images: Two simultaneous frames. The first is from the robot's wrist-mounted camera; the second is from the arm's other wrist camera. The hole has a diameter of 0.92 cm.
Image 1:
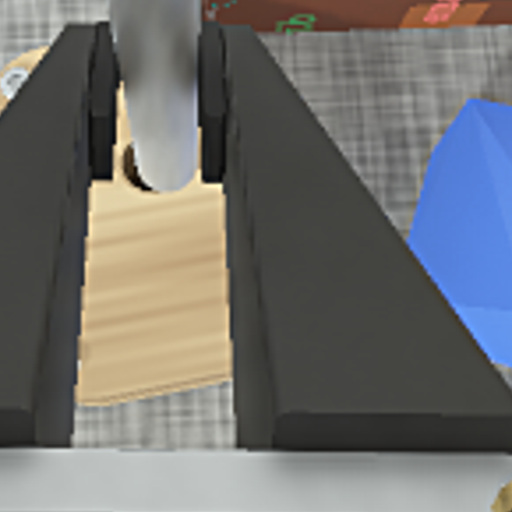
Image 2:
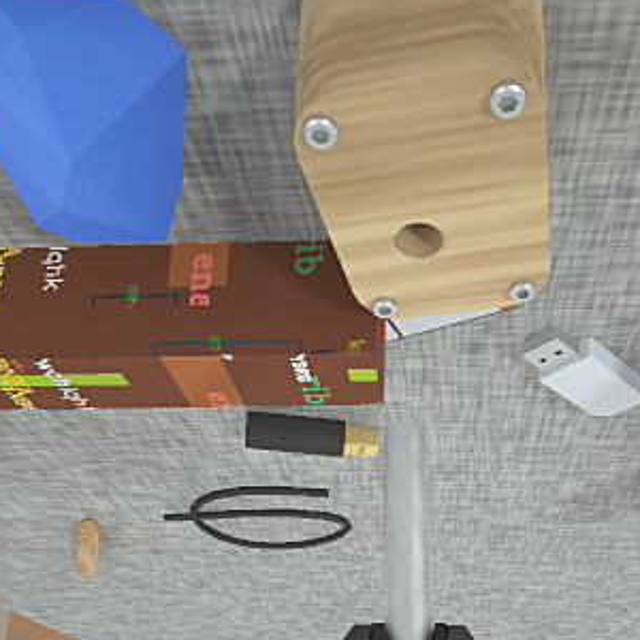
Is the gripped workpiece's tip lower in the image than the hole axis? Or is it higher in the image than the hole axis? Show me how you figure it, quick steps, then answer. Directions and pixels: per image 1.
Tip at [167, 162], hole at [151, 160]
Gap along the axis ≈ 43.6 mm
Pushed straight in, it lands at [164, 230]
Its miss has a component of 69.7 px down in the image
Scale that way ≈ 6.5 px/mm
Offset = 69.7 / 6.5 = 10.7 mm
Answer: lower
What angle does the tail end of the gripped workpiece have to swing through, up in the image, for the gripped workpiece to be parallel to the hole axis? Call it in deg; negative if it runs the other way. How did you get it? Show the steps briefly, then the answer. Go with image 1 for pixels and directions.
Tip at [167, 162]
30 mm back along its center line: [160, 84]
If it were straight, that would be at [170, 87]
The difference has a component of 2.8 px up in the image
At about 10.2 px/mm, that's 2.8 / 10.2 = 0.3 mm
Its tail end leans asin(0.3 / 30) = 1° that way, so its tip points down in the image
Answer: -1
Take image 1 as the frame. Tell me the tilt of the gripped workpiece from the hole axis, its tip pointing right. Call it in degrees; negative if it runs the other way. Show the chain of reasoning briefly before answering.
Tip at [167, 162]
30 mm back along its center line: [160, 84]
If it were straight, that would be at [170, 87]
The difference has a component of 10.1 px left
At about 10.65 px/mm, that's 10.1 / 10.65 = 0.9 mm
Its tail end leans asin(0.9 / 30) = 2° that way, so its tip points right
Answer: 2
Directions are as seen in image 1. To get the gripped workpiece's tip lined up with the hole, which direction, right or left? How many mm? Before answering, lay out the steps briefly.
Tip at [167, 162], hole at [151, 160]
Gap along the axis ≈ 43.6 mm
Pushed straight in, it lands at [164, 230]
Its miss has a component of 12.6 px right
Scale that way ≈ 6.58 px/mm
Offset = 12.6 / 6.58 = 1.9 mm
Answer: left, 1.9 mm
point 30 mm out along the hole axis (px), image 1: [150, 106]
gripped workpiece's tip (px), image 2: [404, 431]
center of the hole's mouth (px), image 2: [419, 244]
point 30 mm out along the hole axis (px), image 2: [417, 389]
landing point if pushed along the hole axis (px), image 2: [407, 199]
